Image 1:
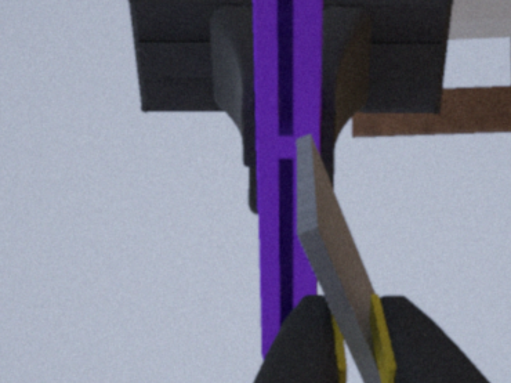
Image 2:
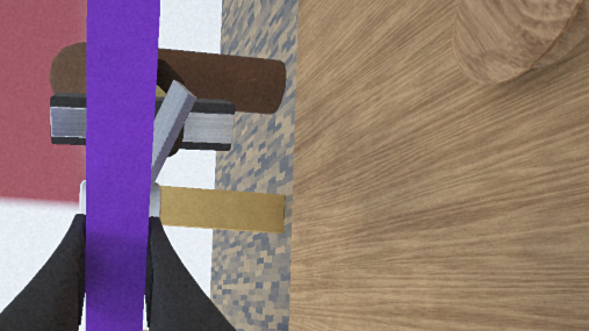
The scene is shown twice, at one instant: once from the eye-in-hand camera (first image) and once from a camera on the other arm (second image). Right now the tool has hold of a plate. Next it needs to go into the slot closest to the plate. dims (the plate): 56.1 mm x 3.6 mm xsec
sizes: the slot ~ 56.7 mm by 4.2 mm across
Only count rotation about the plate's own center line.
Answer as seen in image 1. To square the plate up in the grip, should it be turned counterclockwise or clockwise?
clockwise
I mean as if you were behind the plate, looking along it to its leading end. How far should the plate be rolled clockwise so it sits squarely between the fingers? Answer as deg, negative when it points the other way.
23
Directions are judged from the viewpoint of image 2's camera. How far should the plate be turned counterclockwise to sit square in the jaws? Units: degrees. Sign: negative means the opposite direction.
23
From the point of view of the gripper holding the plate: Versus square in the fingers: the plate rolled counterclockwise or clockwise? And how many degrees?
23° counterclockwise
